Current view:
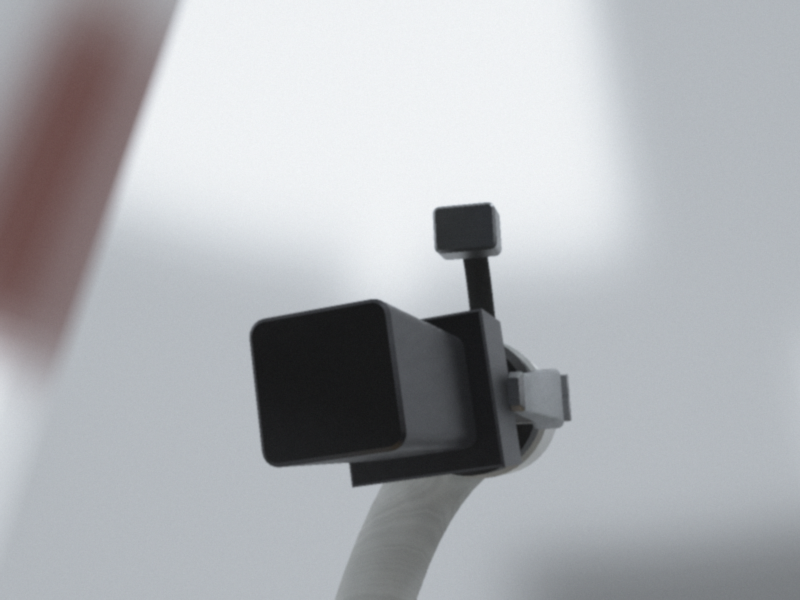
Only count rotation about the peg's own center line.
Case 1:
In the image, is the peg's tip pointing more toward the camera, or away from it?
toward
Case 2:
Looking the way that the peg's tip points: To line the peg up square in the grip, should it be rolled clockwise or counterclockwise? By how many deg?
counterclockwise, 4.8°
